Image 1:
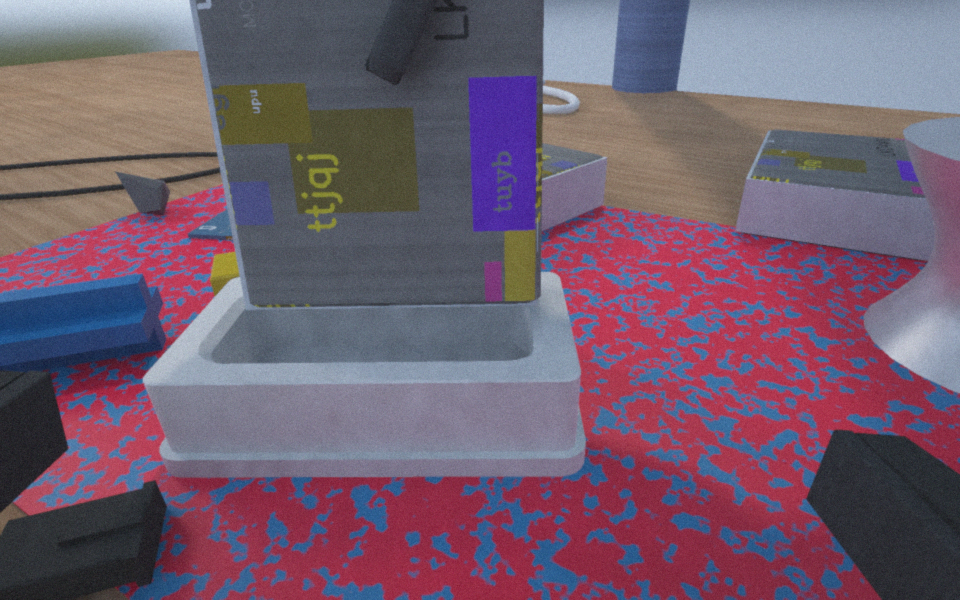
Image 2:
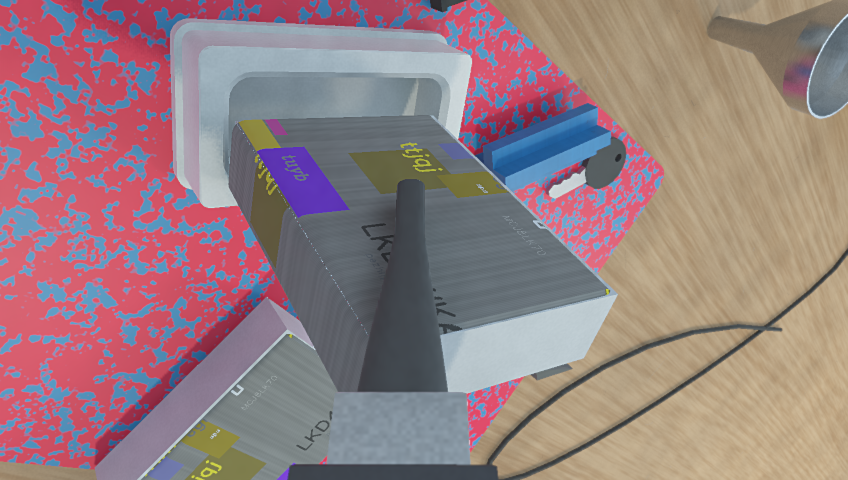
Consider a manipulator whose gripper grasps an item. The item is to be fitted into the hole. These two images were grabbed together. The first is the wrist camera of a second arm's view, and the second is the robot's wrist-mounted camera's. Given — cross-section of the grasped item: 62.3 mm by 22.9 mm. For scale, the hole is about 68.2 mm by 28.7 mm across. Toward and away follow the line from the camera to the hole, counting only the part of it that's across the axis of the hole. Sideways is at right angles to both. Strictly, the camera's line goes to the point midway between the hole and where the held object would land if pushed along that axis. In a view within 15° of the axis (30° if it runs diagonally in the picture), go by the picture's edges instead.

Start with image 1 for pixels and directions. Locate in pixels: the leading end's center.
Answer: (400, 291)
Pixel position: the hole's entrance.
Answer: (378, 319)
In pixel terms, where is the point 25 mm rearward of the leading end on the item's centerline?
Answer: (391, 179)
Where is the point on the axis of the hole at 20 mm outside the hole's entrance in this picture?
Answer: (366, 235)
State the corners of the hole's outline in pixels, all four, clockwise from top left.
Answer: (251, 290), (528, 286), (535, 354), (197, 358)
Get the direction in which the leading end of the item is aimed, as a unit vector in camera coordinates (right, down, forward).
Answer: [0.03, 0.94, 0.34]
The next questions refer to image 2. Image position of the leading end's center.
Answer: (335, 150)
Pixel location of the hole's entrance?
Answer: (345, 127)
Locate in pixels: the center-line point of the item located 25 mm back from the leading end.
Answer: (372, 197)
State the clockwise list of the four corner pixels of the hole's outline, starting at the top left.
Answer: (231, 78), (448, 79), (434, 164), (229, 180)
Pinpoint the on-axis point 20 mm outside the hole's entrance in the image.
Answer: (376, 151)
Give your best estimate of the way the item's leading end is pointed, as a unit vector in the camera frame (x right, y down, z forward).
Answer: [-0.48, -0.60, 0.64]
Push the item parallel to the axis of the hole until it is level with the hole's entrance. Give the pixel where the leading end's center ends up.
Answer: (329, 145)
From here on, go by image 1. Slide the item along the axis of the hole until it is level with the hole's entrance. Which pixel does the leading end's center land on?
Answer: (402, 306)
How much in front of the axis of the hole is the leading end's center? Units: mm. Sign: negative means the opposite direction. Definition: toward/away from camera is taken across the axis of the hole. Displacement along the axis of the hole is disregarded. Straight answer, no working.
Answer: -4
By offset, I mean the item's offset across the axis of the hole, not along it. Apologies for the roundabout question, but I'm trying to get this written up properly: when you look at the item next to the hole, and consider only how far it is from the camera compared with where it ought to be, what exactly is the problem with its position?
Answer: It's too far from the camera
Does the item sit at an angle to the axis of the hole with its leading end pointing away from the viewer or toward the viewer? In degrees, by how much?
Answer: 9° toward
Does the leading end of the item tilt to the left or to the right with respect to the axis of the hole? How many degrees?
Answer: 2° left
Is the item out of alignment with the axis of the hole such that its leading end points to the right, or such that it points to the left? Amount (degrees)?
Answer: 2° left
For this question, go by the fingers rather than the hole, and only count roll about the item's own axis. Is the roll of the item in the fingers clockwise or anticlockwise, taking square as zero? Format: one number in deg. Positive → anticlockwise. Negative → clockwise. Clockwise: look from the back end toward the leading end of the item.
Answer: -16
